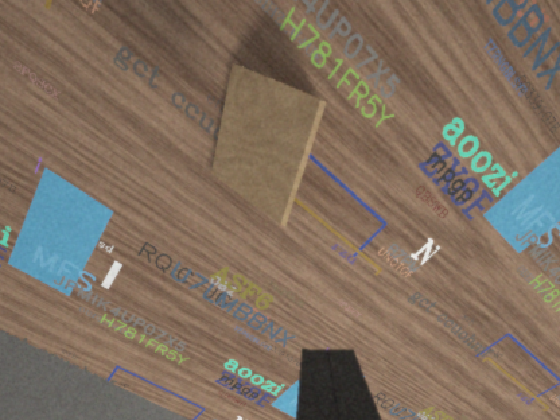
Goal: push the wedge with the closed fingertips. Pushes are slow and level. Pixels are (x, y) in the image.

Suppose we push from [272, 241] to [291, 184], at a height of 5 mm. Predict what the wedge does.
It slides, and turns counterclockwise by about 15° (seen from above).
